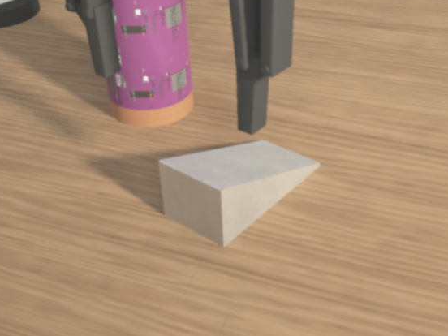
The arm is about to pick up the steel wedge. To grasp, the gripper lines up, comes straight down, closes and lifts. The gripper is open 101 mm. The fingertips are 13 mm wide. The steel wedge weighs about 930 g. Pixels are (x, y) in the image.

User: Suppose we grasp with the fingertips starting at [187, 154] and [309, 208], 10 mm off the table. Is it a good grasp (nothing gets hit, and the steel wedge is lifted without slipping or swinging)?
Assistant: Yes.
